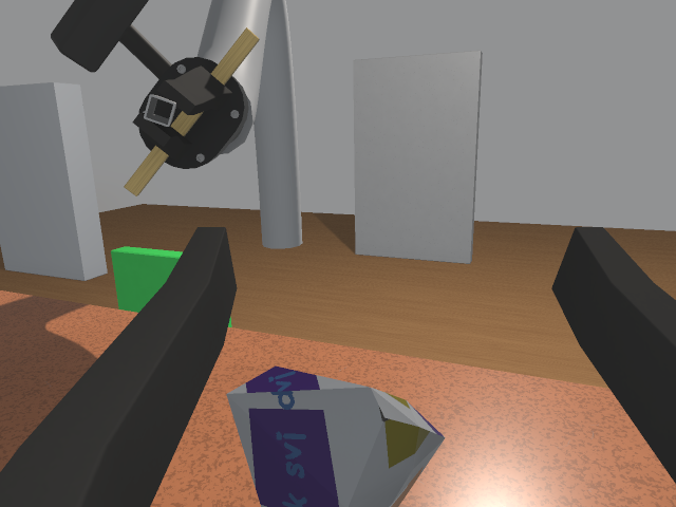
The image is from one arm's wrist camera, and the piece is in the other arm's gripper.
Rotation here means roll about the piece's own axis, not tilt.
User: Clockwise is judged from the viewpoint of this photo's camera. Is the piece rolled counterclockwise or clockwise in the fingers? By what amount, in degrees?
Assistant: Counterclockwise, 20 deg
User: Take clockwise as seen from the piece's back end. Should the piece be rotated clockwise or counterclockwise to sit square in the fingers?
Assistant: Counterclockwise
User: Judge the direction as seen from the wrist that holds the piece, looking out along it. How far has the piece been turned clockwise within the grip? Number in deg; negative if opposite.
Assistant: 20
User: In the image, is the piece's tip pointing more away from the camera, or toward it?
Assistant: Toward
